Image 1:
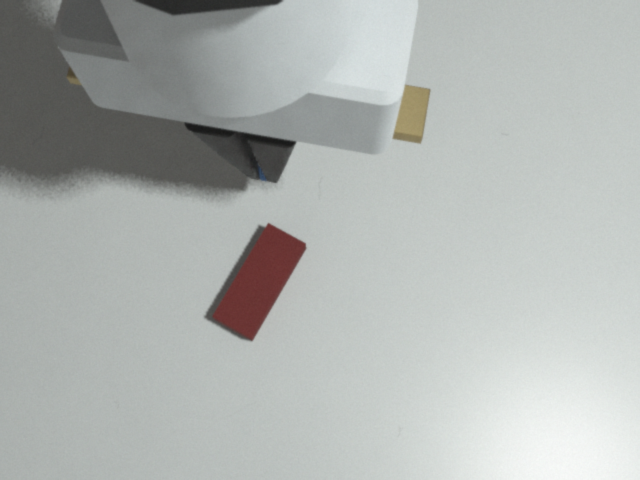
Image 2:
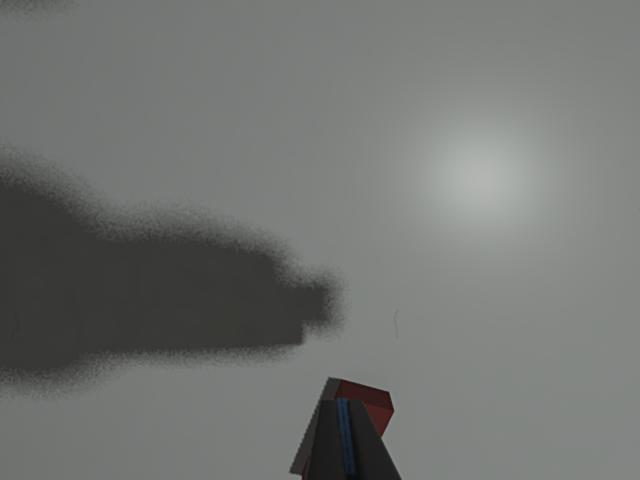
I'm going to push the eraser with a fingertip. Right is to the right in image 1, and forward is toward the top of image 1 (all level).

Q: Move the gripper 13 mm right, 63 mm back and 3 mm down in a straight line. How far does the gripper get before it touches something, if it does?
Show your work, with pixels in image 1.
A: Path of the gripper's tip: [265, 173] to [292, 316]
Height above the table: 35 mm to 31 mm
Nothing is in the way.
Answer: All the way
